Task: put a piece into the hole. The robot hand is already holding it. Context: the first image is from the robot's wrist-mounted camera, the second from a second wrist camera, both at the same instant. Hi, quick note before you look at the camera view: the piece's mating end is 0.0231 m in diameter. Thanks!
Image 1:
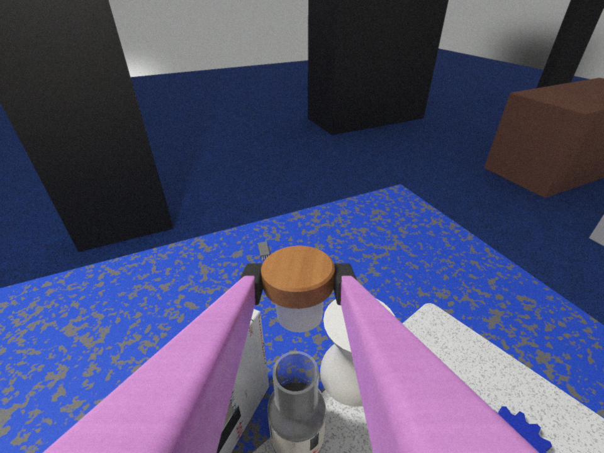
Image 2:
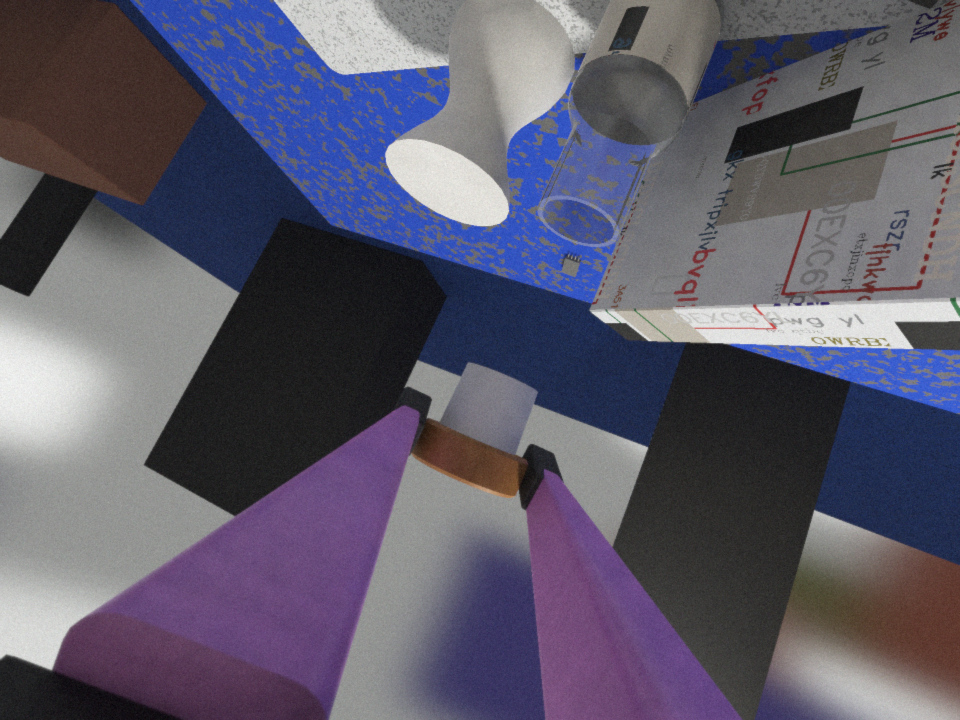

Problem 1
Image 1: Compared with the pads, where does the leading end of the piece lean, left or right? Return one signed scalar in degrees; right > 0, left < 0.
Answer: +2

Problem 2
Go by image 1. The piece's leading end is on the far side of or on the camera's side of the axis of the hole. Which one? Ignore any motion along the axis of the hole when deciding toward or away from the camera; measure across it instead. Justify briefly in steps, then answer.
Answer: Image 1: leading end at (299, 314), hole at (295, 371)
Image 2: leading end at (502, 377), hole at (577, 222)
Let g be the gap along the axis, d the offset away from image 1's camera, and s the offset to the right in image 1
s ≈ 2.8 mm
In image 1 it looks 25.2 mm out along the axis: 0.51 g + 0.86 d - 0.01 s = 25.2
In image 2 it looks 47.4 mm out along the axis: 0.88 g + 0.47 d - 0.07 s = 47.4
Solving: g = 56.2 mm, d = -4.0 mm
Answer: camera's side

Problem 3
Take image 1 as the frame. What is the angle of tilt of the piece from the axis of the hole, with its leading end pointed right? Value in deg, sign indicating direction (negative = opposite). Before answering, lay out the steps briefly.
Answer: Leading end at (299, 314)
30 mm back along its center line: (297, 265)
If it were straight, that would be at (299, 269)
The difference has a component of 1.5 px left
At about 2.3 px/mm, that's 1.5 / 2.3 = 0.7 mm
Its tail end leans asin(0.7 / 30) = 1° that way, so its leading end points right
Answer: +1

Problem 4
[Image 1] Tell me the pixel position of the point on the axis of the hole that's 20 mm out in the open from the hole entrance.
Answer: (295, 351)

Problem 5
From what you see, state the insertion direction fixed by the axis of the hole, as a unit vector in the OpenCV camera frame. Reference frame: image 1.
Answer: [0.00, 0.81, 0.59]

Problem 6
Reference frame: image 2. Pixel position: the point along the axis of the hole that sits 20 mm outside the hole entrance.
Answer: (554, 277)

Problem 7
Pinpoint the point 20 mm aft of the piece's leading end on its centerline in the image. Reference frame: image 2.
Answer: (475, 442)

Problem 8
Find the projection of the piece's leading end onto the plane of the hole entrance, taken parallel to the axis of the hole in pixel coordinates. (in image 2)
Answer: (573, 213)

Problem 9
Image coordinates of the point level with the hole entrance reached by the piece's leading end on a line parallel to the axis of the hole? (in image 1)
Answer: (300, 377)

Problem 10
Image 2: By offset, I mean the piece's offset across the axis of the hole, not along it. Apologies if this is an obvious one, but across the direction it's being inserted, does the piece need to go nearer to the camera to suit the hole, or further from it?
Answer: further

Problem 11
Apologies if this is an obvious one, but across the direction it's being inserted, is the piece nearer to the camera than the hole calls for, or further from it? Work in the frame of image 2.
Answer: nearer
